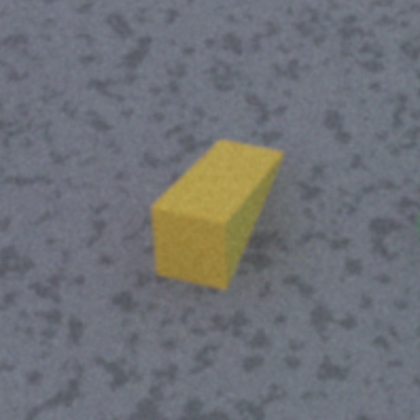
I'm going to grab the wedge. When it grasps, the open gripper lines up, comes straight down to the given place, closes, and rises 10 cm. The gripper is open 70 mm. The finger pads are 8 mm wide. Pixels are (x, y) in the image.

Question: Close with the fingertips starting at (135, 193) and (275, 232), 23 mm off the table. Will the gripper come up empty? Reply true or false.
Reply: false
